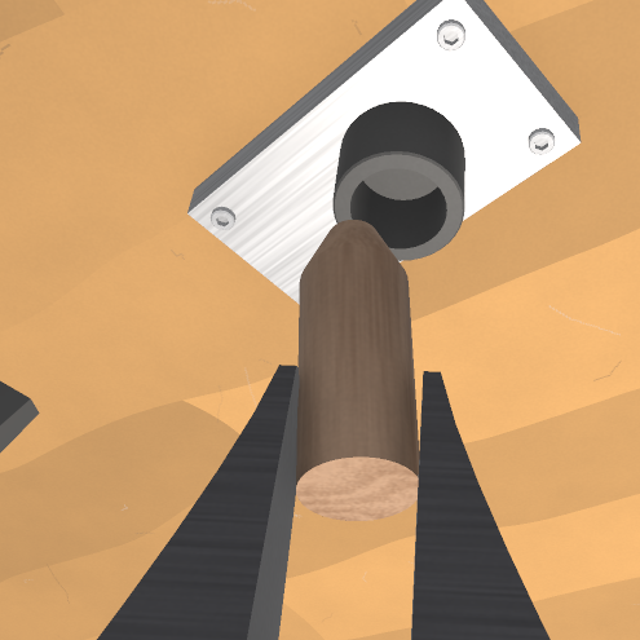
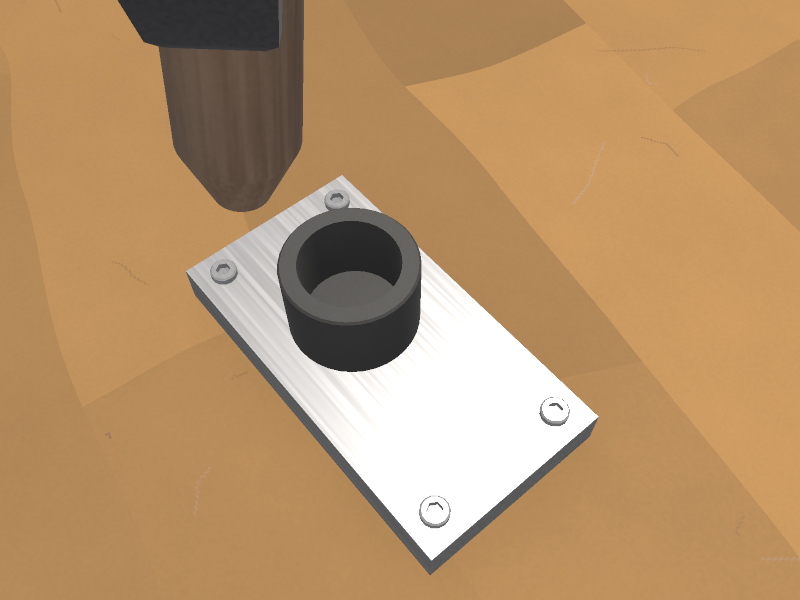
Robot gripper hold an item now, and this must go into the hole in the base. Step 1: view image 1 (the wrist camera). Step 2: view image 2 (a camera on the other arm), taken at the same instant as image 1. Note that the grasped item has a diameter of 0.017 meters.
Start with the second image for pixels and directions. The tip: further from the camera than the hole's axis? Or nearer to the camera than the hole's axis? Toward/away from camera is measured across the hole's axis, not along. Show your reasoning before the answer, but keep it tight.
The second image: tip at (242, 191), hole at (349, 262)
The first image: tip at (353, 238), hole at (398, 210)
Let g be the gap along the axis, d the offset away from the second image's camera, and s the offset to the right in the second image
s ≈ -14.5 mm
In the second image it looks 11.6 mm out along the axis: 0.59 g + 0.81 d + 0.07 s = 11.6
In the first image it looks 5.0 mm out along the axis: 0.6 g - 0.23 d + 0.76 s = 5.0
Solving: g = 25.5 mm, d = -3.0 mm
Final answer: Nearer
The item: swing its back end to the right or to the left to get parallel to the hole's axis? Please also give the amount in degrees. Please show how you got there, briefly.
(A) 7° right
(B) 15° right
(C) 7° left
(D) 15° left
Tip at (242, 191)
20 mm back along its center line: (234, 74)
If it were straight, that would be at (214, 83)
The difference has a component of 20.3 px to the right
At about 8.25 px/mm, that's 20.3 / 8.25 = 2.5 mm
Its back end leans asin(2.5 / 20) = 7° that way, so its tip points to the left
Final answer: C
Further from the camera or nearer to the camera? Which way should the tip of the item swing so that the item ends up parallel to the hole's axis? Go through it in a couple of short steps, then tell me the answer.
If it were straight, the item would be seen about 42° from end-on
It's seen about 45° from end-on
Its back end leans 45 - 42 = 3° further from the camera, so its tip points nearer to the camera
Final answer: Further
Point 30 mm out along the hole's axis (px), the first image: (390, 320)
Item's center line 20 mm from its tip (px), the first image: (355, 334)
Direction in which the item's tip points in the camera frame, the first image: [-0.04, -0.85, 0.53]
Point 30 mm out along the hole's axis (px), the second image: (336, 138)
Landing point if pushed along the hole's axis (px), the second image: (267, 290)
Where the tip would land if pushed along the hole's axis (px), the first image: (364, 146)
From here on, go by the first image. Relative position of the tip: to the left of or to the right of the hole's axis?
Left
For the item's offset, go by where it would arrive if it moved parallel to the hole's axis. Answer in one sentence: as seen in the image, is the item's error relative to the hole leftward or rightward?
Its error is leftward.
